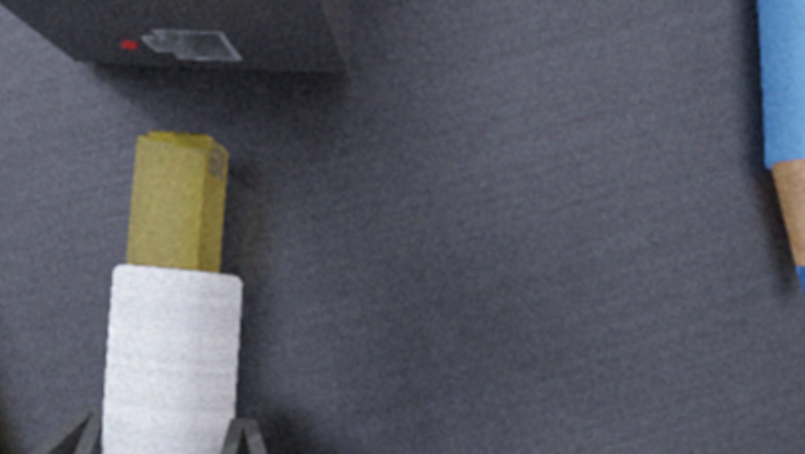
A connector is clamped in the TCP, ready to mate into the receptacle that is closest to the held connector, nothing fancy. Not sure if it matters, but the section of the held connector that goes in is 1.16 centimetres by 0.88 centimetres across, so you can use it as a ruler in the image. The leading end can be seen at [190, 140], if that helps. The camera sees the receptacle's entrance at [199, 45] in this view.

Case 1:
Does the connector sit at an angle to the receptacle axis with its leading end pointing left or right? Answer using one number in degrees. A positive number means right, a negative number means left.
1
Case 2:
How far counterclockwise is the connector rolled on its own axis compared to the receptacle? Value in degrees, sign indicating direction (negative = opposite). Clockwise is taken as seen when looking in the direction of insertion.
0
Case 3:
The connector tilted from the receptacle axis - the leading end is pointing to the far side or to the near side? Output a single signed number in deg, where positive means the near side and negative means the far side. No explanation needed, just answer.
0
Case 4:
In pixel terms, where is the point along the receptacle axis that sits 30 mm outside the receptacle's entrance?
[179, 306]
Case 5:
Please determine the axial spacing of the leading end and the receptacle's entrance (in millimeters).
11.2 mm
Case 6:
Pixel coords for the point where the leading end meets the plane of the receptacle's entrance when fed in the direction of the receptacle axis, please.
[198, 45]
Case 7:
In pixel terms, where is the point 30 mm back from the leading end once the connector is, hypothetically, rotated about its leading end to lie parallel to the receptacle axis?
[173, 404]
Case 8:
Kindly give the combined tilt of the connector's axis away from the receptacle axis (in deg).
1°
